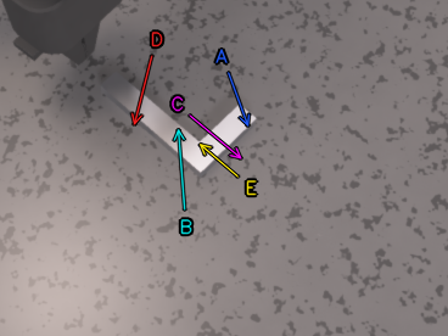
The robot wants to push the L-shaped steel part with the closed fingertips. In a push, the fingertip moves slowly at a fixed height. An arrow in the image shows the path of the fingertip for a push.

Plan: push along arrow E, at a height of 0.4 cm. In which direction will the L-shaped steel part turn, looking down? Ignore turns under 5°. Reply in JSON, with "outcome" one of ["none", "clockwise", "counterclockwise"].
{"outcome": "none"}
